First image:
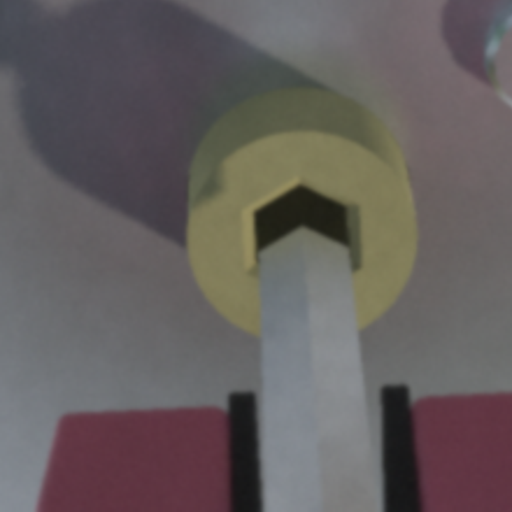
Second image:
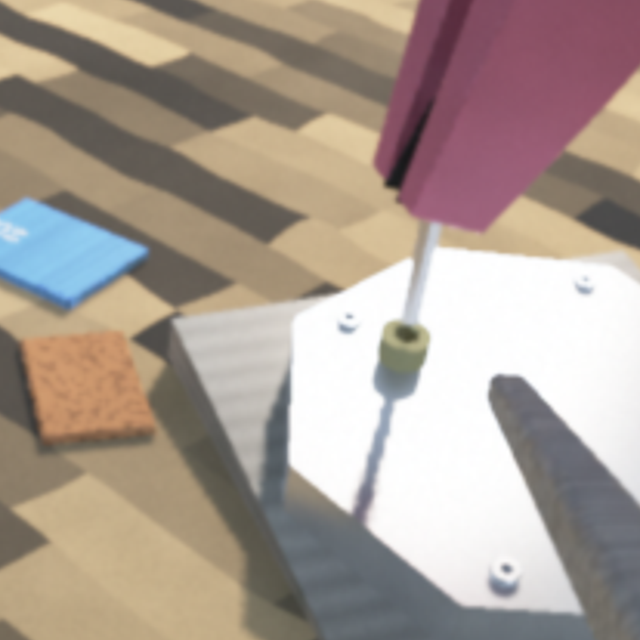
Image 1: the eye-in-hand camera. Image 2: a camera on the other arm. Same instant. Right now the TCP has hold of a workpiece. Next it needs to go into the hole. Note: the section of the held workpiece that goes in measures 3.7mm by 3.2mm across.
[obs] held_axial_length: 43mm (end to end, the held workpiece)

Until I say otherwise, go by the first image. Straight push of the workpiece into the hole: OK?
Yes. It's lined up and straight, so guide it straight in.
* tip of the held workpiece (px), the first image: (304, 271)
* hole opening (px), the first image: (302, 239)
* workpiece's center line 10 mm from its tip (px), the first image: (313, 401)
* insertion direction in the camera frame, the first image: [0.00, -0.26, 0.97]
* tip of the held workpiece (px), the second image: (409, 318)
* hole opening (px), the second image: (406, 333)
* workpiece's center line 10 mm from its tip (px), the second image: (420, 267)
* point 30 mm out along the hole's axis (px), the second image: (440, 174)
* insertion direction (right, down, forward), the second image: [-0.05, 0.82, 0.56]
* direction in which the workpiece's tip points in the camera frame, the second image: [-0.06, 0.82, 0.56]
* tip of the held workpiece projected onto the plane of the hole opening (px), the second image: (406, 333)
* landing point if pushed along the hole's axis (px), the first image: (302, 238)
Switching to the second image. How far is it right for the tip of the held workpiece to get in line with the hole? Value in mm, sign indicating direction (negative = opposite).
0.0
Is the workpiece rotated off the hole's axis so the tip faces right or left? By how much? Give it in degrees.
0°
